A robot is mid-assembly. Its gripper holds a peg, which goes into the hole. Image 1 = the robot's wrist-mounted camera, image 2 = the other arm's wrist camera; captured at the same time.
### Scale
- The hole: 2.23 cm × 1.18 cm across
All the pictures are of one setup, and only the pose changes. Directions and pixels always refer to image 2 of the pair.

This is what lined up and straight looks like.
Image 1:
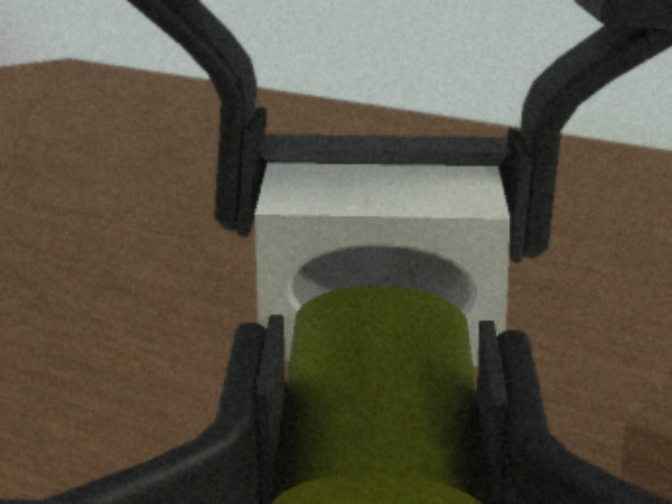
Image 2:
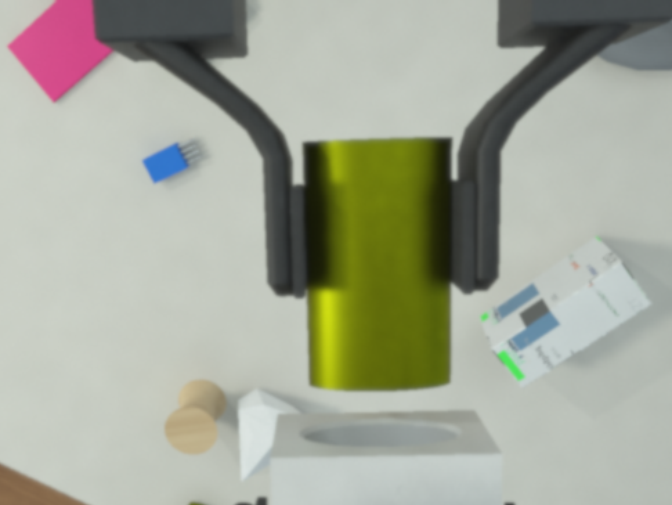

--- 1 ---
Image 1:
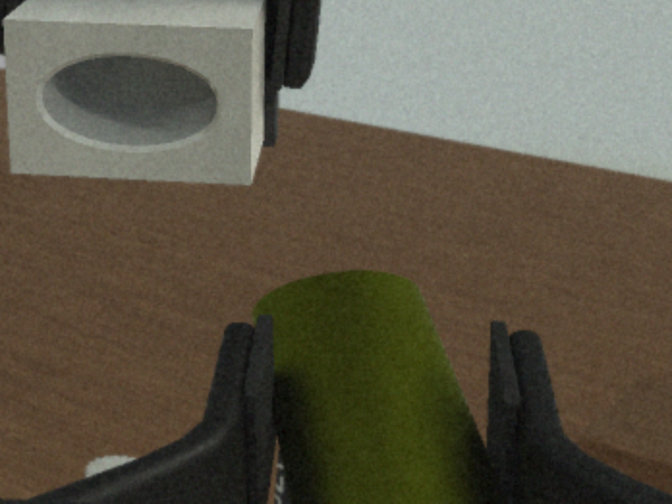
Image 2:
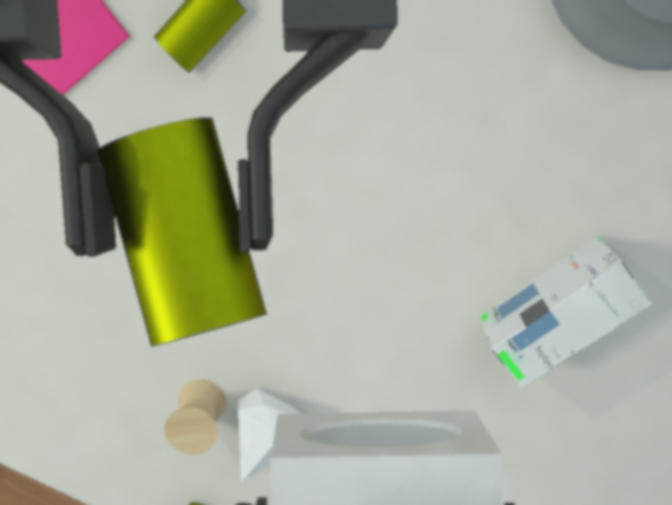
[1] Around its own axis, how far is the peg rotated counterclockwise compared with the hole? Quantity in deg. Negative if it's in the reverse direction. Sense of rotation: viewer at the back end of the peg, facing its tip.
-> +2
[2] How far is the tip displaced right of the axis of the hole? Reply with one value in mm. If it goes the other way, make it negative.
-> -26
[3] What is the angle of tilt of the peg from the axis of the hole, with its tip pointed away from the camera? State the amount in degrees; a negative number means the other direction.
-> -12
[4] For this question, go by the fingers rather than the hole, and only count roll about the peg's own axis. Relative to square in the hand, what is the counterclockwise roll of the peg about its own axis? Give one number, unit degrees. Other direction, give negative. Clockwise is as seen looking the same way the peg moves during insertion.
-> -1
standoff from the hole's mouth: 12 mm

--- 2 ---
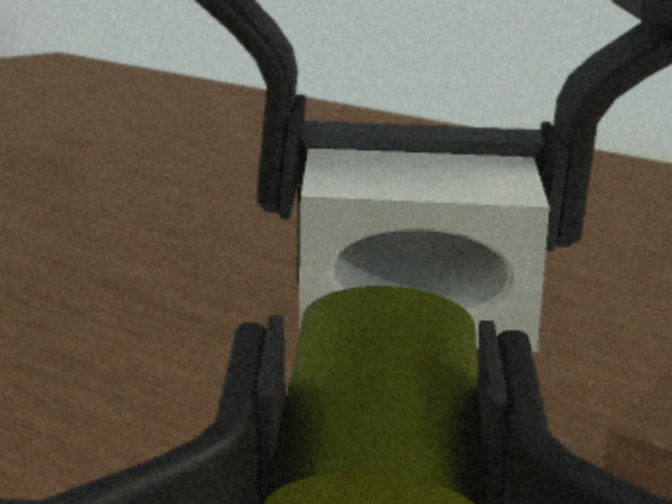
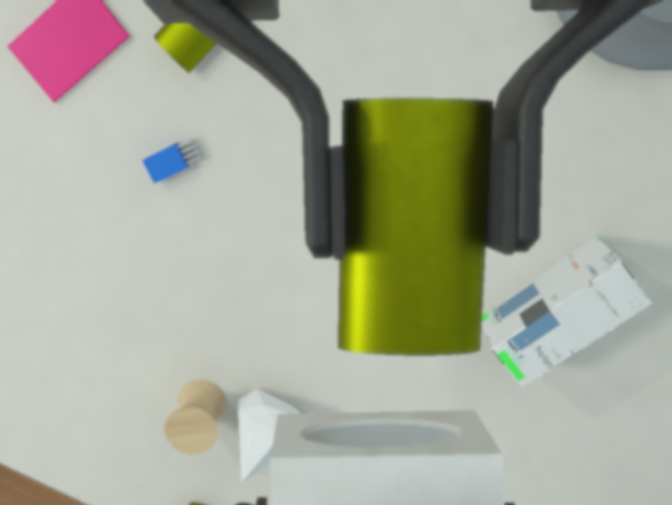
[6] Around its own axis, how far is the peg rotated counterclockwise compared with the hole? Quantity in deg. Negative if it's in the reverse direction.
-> +2
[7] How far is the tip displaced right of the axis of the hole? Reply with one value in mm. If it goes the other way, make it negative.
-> +4
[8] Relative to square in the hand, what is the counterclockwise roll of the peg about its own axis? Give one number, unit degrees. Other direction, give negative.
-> 0
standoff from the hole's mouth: 12 mm

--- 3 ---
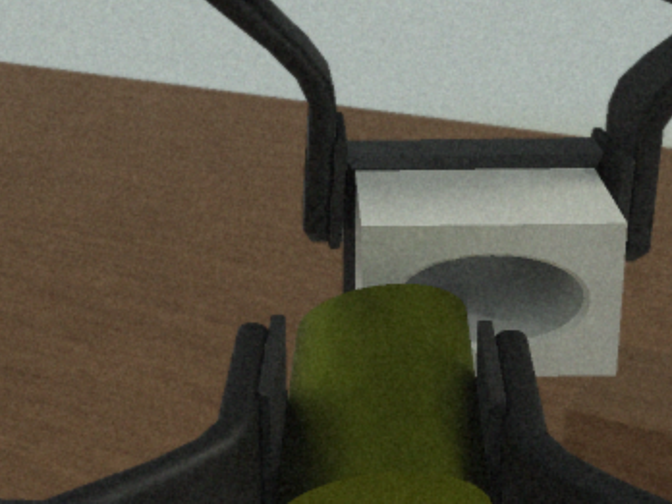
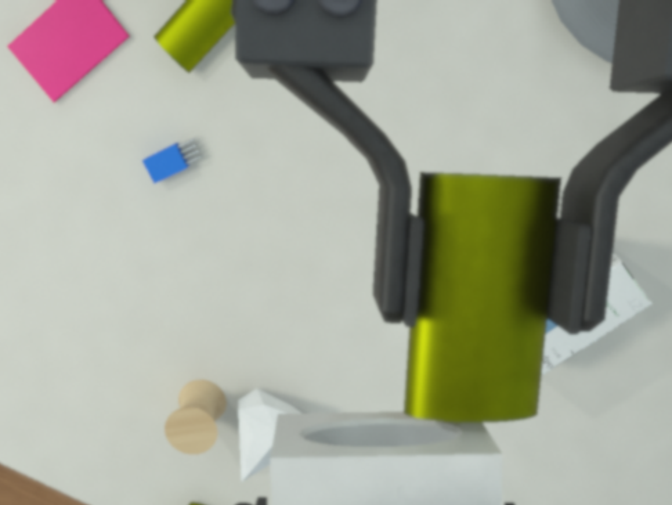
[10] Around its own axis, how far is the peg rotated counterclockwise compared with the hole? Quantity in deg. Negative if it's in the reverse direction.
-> +12
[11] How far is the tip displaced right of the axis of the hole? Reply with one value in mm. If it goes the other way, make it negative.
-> +13
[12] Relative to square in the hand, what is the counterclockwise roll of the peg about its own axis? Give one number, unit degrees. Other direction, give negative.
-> +12
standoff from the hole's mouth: 2 mm

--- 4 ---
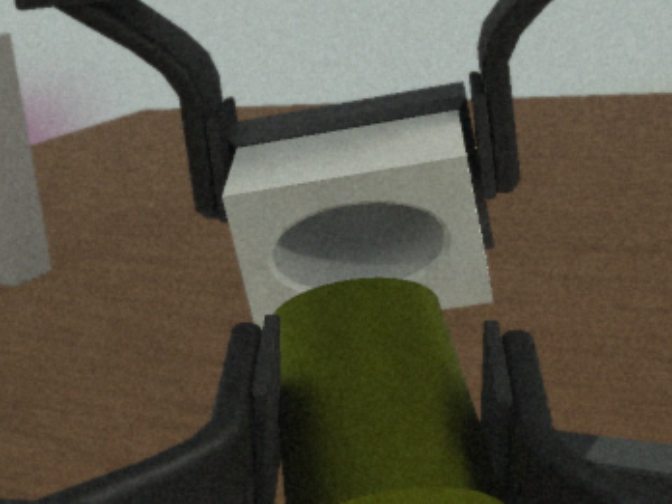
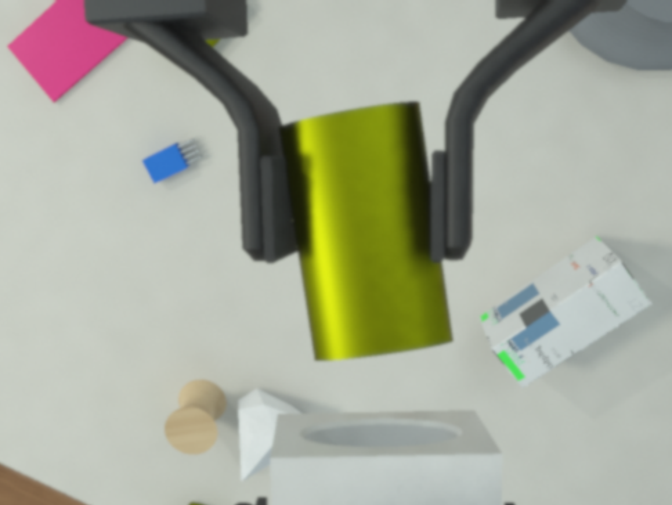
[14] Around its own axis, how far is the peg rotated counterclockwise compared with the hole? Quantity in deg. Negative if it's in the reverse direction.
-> -5
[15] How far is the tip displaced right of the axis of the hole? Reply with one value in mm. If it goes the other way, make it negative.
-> +1
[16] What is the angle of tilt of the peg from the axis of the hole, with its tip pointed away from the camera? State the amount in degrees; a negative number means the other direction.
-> -5
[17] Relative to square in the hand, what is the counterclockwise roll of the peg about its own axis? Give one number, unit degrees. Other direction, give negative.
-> +6
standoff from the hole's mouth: 12 mm
